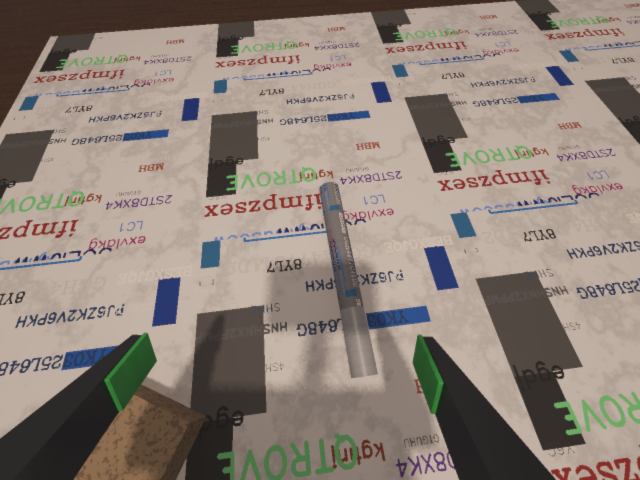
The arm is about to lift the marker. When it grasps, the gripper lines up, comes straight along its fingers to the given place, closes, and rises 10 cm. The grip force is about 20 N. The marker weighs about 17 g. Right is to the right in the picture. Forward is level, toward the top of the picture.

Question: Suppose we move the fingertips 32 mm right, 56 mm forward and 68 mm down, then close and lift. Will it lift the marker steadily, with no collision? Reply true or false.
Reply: true

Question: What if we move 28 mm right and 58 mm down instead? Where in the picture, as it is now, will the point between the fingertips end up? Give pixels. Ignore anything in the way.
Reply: [345, 356]

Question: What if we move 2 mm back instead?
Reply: [282, 352]

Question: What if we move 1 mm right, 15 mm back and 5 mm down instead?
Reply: [284, 393]

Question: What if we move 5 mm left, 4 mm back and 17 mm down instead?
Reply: [276, 360]
